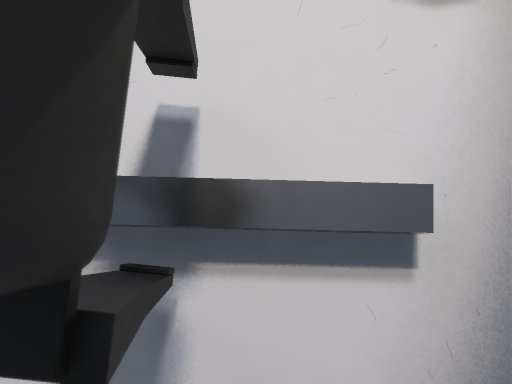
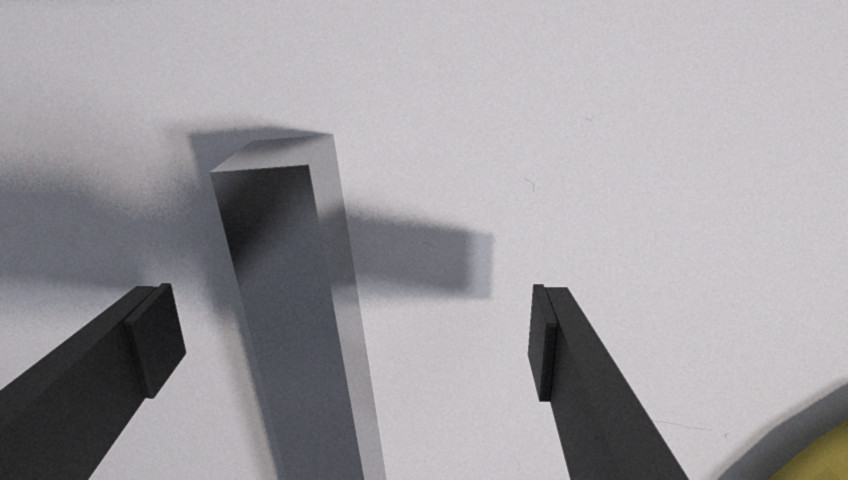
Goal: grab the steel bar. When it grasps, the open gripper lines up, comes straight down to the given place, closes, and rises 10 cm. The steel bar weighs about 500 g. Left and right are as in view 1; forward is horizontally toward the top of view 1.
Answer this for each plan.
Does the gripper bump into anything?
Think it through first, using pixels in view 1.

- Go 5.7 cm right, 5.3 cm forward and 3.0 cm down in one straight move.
Path of the gripper's tip: [163, 169] to [302, 62]
Height above the table: 2.3 cm to -0.7 cm
After 2.2 cm, a finger hits the steel bar at [170, 225].
Answer: Yes
